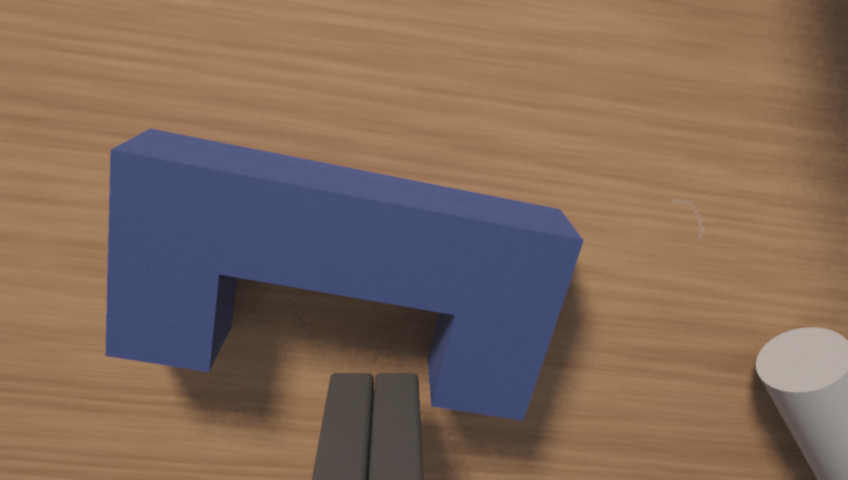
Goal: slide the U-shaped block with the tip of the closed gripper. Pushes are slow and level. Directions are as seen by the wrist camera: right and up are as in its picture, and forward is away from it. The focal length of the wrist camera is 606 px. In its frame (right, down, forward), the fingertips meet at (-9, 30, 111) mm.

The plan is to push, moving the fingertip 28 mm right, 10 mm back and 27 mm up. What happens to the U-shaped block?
It slides, and turns counterclockwise by about 45° (seen from above).

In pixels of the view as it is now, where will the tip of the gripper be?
(538, 258)
